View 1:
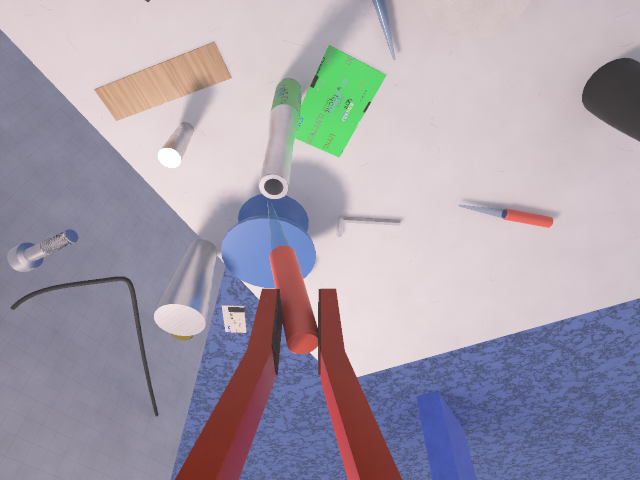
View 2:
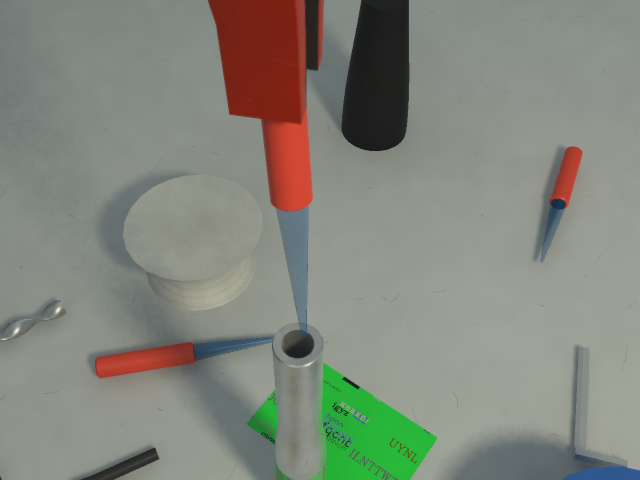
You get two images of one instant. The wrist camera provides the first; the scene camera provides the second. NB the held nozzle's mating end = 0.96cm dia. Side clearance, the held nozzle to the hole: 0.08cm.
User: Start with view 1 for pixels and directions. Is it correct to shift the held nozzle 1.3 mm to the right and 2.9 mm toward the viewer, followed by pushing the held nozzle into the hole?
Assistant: No. Swing the held nozzle's tail end 11° to the left and 9° away from the viewer, pivoting on its leading end. Then make that move, and guide it straight in.
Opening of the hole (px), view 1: (273, 187)
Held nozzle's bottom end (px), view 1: (268, 201)
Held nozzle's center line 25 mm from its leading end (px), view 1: (274, 224)
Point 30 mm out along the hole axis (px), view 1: (268, 218)
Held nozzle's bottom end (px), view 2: (303, 333)
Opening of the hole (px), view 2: (297, 343)
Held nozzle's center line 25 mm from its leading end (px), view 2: (298, 274)
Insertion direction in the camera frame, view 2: [-0.01, 0.63, 0.78]
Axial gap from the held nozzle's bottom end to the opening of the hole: 10.6 mm
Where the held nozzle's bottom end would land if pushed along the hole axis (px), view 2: (304, 350)
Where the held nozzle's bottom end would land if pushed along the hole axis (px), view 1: (270, 190)
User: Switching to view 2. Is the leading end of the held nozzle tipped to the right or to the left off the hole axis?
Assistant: Right
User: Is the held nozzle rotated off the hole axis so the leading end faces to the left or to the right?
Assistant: Right
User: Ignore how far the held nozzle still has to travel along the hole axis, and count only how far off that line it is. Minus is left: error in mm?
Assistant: 2.1 mm
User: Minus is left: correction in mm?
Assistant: -2.1 mm
